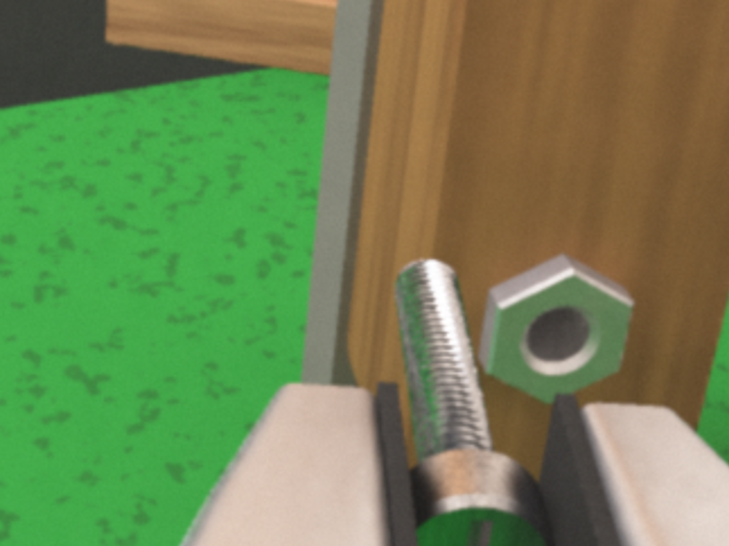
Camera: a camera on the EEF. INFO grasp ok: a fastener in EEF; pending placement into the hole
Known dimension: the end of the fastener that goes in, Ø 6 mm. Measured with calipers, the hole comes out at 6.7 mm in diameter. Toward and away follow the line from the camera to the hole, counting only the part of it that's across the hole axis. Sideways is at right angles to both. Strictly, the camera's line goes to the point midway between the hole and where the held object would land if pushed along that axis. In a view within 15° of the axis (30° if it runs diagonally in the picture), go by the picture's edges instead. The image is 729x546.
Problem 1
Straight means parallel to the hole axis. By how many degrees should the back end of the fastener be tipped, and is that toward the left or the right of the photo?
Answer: 7°, toward the right.
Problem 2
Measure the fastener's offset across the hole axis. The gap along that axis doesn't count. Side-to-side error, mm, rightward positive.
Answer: -9.1 mm
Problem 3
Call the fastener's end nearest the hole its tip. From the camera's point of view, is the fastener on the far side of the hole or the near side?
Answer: The near side
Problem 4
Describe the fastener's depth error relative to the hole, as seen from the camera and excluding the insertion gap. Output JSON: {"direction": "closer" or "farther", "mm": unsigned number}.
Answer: {"direction": "closer", "mm": 19.9}
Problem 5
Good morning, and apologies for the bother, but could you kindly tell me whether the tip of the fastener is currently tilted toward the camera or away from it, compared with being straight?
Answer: Away
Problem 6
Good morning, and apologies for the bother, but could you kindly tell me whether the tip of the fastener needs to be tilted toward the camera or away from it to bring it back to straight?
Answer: Toward
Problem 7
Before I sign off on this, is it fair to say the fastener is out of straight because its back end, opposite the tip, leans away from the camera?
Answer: No
